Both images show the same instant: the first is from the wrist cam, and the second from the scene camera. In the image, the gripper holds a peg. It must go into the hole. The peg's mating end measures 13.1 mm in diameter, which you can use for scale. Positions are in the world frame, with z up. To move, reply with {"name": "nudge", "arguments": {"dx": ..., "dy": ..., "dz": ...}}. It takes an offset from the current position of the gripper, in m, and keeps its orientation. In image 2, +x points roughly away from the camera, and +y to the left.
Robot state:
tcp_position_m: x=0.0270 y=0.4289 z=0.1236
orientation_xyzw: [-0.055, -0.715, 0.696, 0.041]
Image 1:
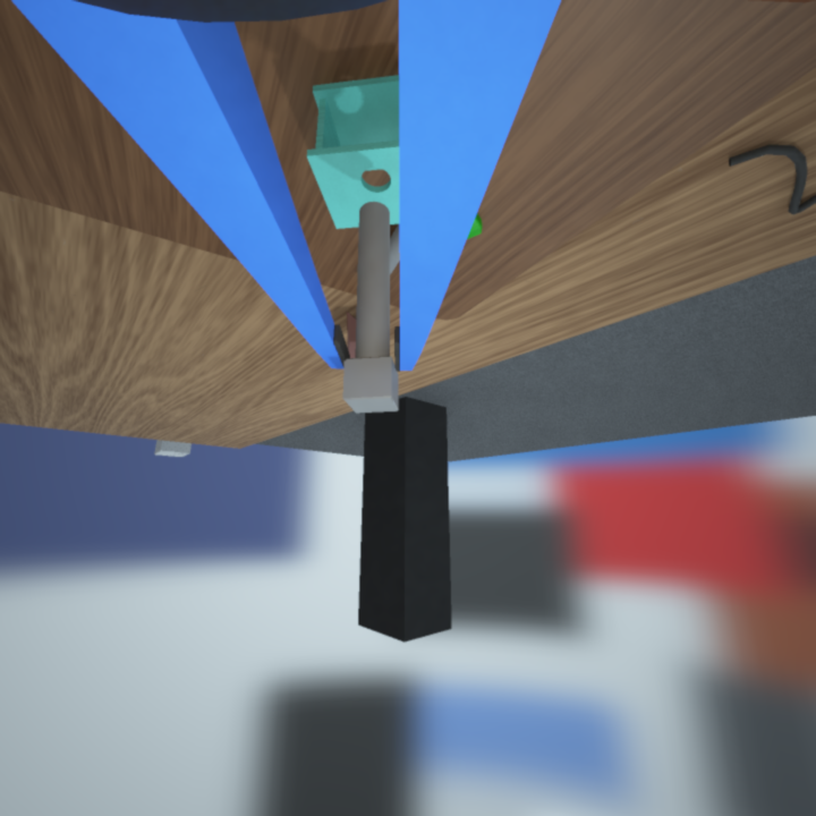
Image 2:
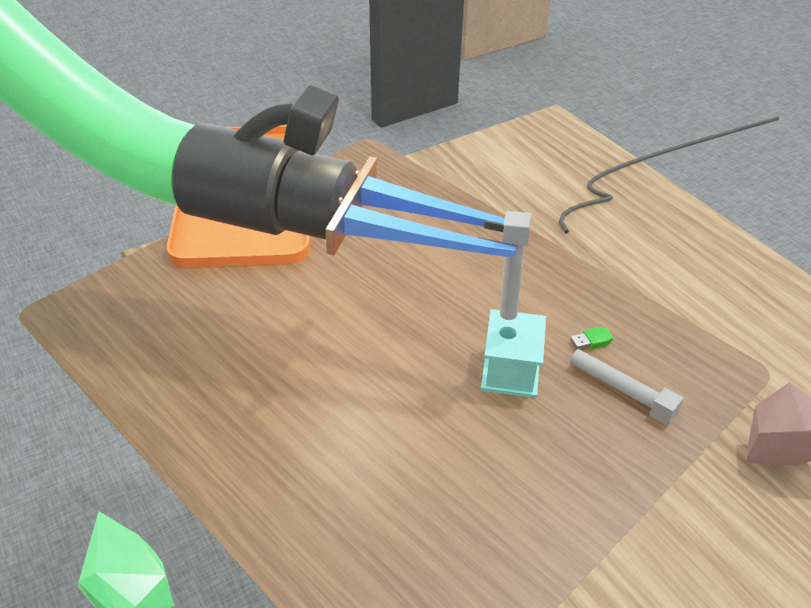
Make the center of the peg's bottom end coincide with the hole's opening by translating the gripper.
{"name": "nudge", "arguments": {"dx": -0.0001, "dy": -0.0015, "dz": -0.0192}}
